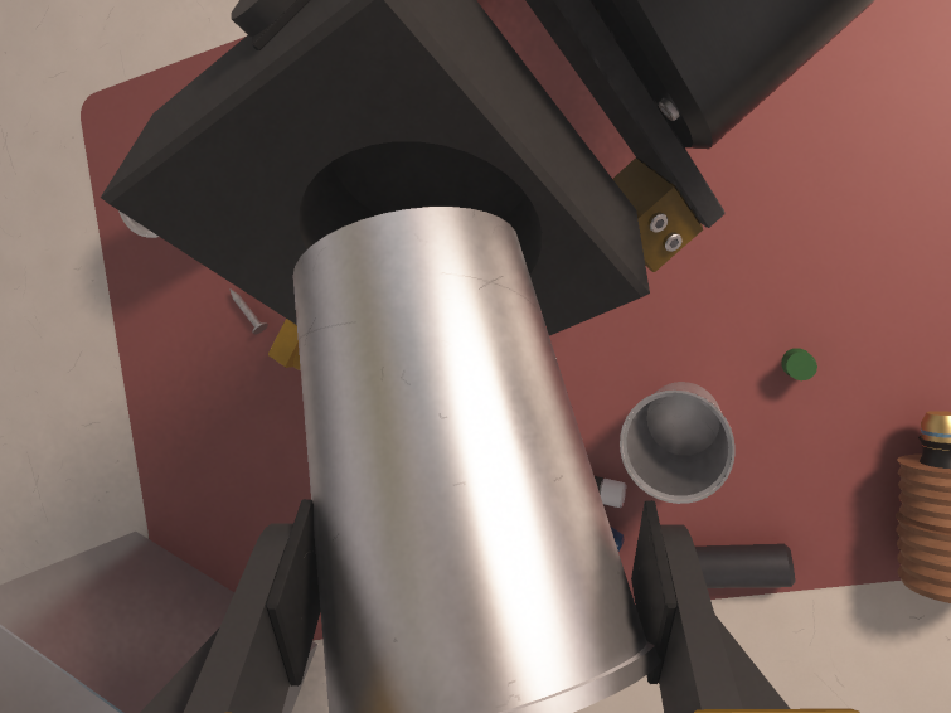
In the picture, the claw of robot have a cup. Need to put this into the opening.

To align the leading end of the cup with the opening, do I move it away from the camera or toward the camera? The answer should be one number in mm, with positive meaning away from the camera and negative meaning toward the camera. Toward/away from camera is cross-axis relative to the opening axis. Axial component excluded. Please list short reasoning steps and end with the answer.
Leading end at [410, 265], opening at [422, 240]
Gap along the axis ≈ 14.6 mm
Pushed straight in, it lands at [419, 206]
Its miss has a component of 32.2 px toward the camera
Scale that way ≈ 3.88 px/mm
Offset = 32.2 / 3.88 = 8.3 mm
So: 8.3
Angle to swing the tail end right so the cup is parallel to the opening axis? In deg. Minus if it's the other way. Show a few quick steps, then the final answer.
Leading end at [410, 265]
50 mm back along its center line: [474, 582]
If it were straight, that would be at [363, 575]
The difference has a component of 118.4 px right
At about 7.79 px/mm, that's 118.4 / 7.79 = 15.2 mm
Its tail end leans asin(15.2 / 50) = 18° that way, so its leading end points left
So: -18
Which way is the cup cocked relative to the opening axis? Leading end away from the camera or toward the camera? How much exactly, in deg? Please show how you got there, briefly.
If it were straight, the cup would be seen about 48° from end-on
It's seen about 65° from end-on
Its tail end leans 65 - 48 = 17° away from the camera, so its leading end points toward the camera
So: 17 degrees toward
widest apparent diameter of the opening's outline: 245 px
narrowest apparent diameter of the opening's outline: 170 px
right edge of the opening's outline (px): [538, 258]
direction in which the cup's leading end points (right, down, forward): [-0.25, -0.90, 0.36]
